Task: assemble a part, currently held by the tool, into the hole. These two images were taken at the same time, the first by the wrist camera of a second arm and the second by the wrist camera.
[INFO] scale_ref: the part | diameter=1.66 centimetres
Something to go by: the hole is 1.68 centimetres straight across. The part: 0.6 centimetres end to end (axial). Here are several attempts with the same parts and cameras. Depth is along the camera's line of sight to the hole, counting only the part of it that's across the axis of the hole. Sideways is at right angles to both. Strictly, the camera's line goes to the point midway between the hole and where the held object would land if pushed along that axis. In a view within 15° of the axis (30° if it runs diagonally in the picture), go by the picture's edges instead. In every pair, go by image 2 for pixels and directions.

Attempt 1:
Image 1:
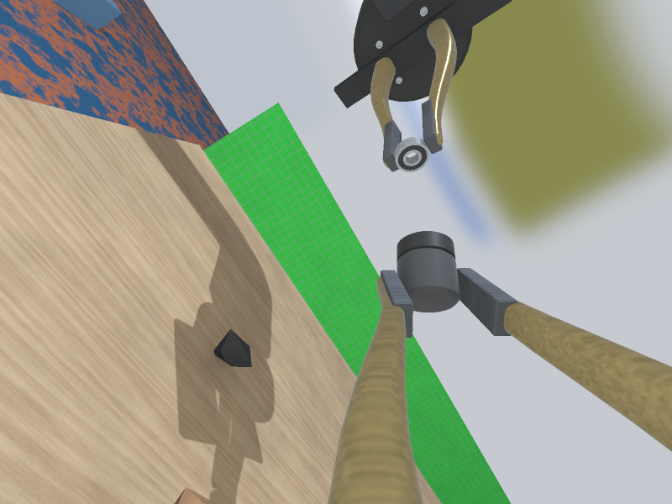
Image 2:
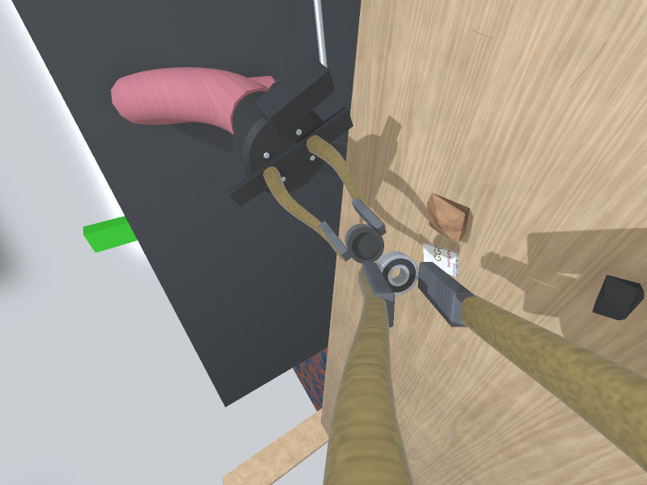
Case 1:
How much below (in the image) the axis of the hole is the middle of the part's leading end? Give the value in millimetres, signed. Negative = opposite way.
-0.7

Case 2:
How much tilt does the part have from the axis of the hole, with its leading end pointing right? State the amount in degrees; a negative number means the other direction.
-10
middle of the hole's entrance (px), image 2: (366, 246)
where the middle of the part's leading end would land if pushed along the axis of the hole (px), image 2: (371, 245)
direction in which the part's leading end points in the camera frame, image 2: [-0.16, -0.24, 0.96]
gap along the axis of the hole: 53.3 mm

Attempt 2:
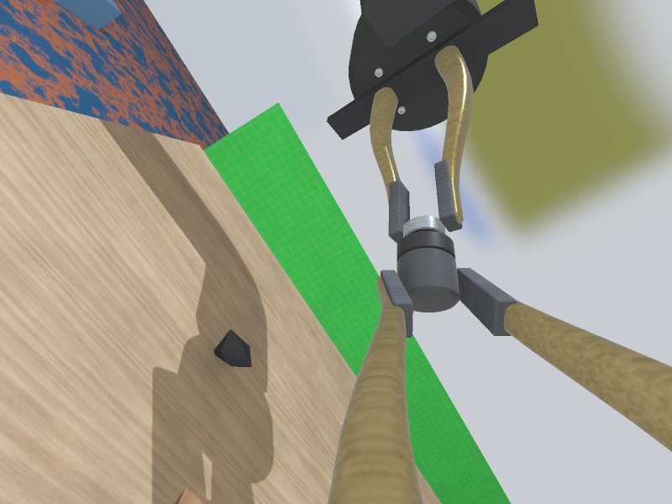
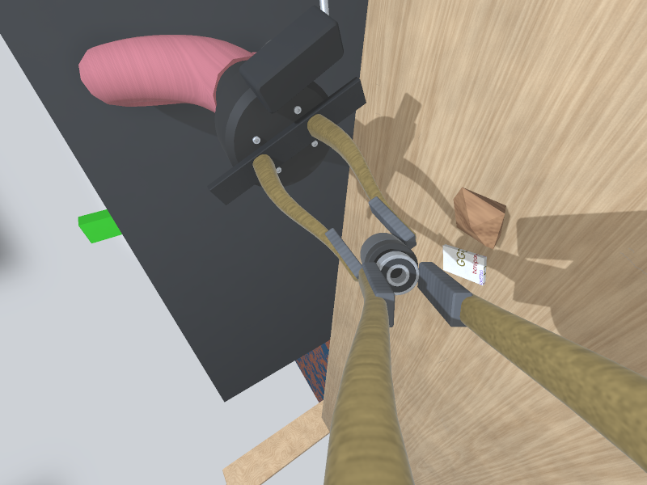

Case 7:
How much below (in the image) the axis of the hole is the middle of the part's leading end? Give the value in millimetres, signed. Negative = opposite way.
0.0

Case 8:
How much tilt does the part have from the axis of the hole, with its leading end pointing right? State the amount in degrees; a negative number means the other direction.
0
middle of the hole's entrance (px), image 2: (392, 268)
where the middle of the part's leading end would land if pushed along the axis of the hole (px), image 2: (392, 268)
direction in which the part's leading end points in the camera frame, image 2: [0.00, -0.22, 0.97]
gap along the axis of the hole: 3.5 mm

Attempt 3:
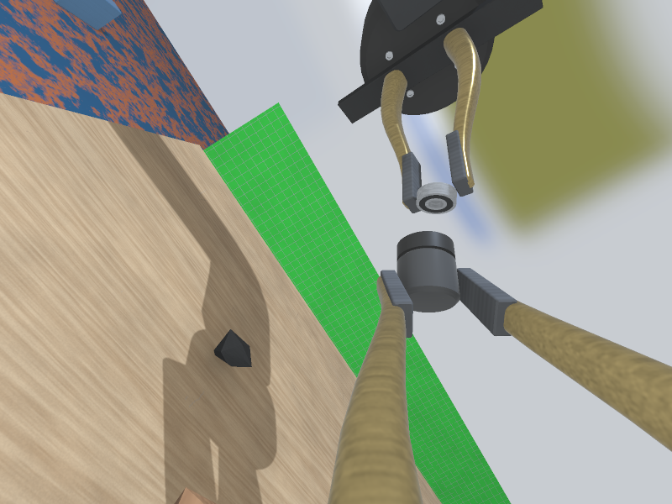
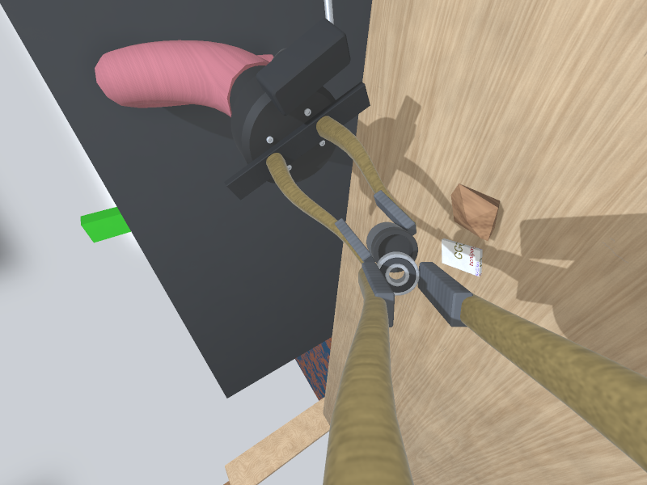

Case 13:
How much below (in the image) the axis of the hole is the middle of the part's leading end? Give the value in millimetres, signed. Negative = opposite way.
2.7

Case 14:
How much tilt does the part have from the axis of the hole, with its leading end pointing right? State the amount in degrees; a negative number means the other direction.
10
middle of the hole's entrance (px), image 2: (395, 251)
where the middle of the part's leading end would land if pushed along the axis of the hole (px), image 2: (385, 256)
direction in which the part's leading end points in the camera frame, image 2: [0.17, -0.14, 0.97]
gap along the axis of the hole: 21.9 mm

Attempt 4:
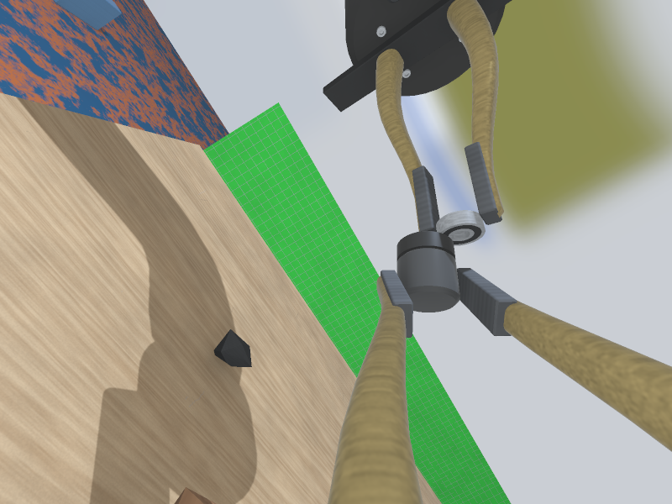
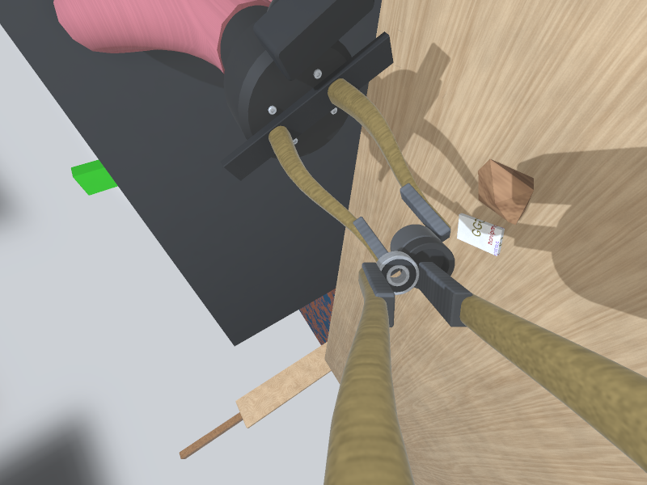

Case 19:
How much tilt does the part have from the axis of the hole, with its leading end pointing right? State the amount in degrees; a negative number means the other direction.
-4
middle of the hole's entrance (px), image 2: (428, 267)
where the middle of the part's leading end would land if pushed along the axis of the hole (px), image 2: (393, 269)
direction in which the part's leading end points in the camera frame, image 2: [-0.02, -0.29, 0.96]
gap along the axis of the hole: 1.0 mm
